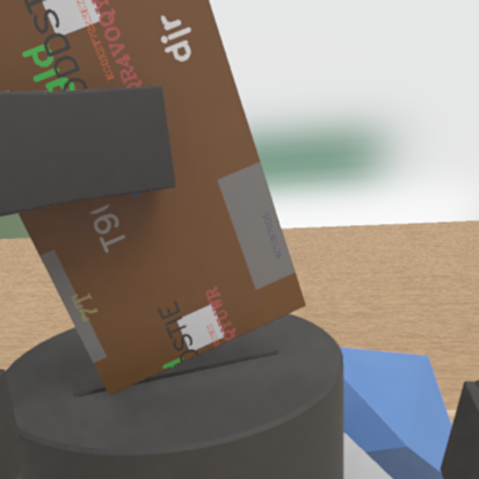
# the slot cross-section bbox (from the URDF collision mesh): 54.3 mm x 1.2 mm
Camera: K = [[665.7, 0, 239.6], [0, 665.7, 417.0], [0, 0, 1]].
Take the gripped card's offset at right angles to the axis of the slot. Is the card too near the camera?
Yes

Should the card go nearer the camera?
No

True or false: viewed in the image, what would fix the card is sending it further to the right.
False

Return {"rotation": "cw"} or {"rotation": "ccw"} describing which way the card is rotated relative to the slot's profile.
{"rotation": "cw"}

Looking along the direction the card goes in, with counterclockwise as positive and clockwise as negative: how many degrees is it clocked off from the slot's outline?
-2°

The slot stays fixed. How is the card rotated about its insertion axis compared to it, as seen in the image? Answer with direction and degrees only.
clockwise 2 degrees

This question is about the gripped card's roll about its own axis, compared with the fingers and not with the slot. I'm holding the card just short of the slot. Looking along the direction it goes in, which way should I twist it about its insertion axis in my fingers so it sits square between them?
Counterclockwise

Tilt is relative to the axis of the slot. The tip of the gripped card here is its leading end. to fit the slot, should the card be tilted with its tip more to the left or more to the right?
left

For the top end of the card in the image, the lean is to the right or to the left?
left
